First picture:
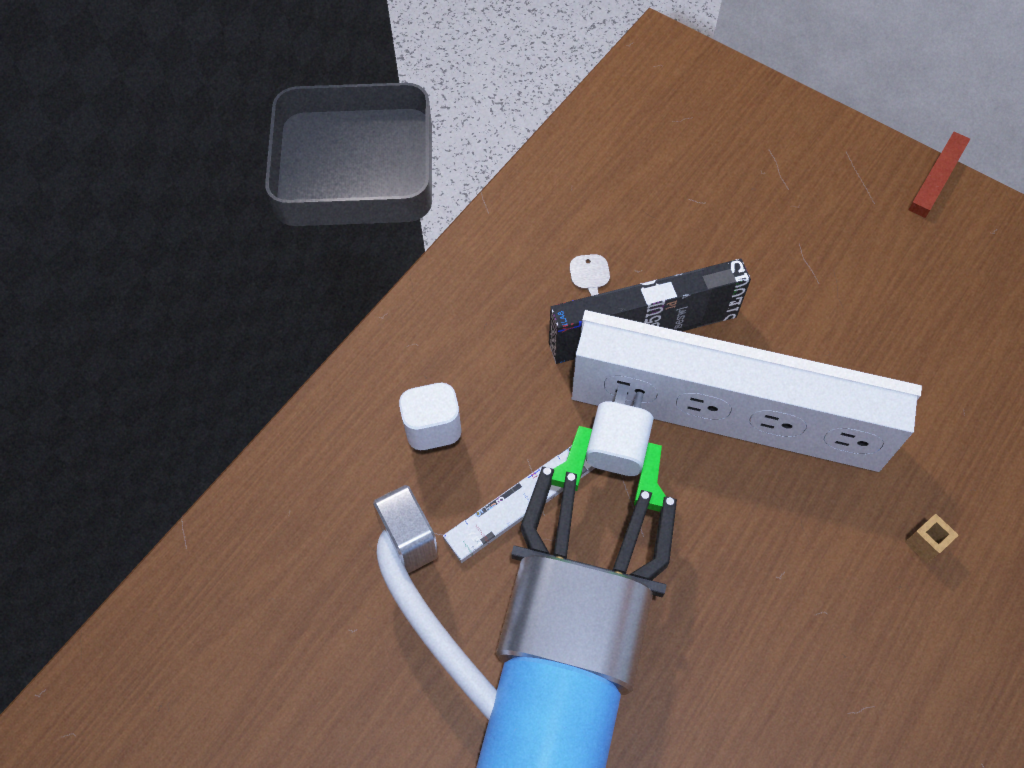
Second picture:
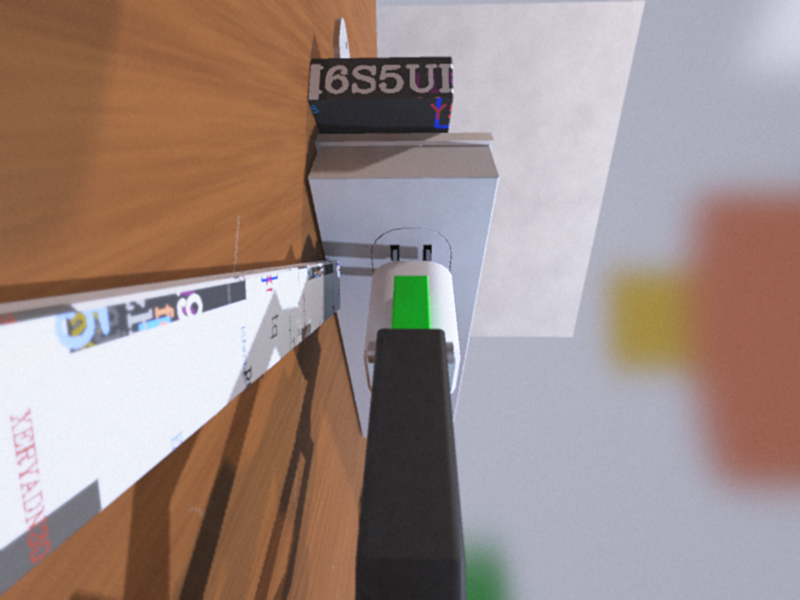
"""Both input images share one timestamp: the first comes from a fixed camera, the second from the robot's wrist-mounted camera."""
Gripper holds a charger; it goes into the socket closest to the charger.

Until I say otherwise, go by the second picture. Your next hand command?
It's lined up and straight, so guide it straight in.

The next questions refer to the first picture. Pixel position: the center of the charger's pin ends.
(630, 390)

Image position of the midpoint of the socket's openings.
(630, 389)

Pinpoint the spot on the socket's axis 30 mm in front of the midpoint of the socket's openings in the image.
(620, 431)

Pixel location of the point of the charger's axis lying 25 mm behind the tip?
(622, 425)

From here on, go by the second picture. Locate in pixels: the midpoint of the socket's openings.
(411, 262)

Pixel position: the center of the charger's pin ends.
(411, 265)

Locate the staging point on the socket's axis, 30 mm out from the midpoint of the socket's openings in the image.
(410, 319)

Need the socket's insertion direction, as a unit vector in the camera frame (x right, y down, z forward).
[0.02, -0.72, 0.69]

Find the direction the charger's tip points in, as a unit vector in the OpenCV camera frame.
[0.02, -0.72, 0.69]

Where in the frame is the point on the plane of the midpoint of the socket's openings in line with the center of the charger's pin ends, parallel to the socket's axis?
(411, 263)

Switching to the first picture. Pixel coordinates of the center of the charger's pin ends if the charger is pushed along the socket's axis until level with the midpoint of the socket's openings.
(631, 389)
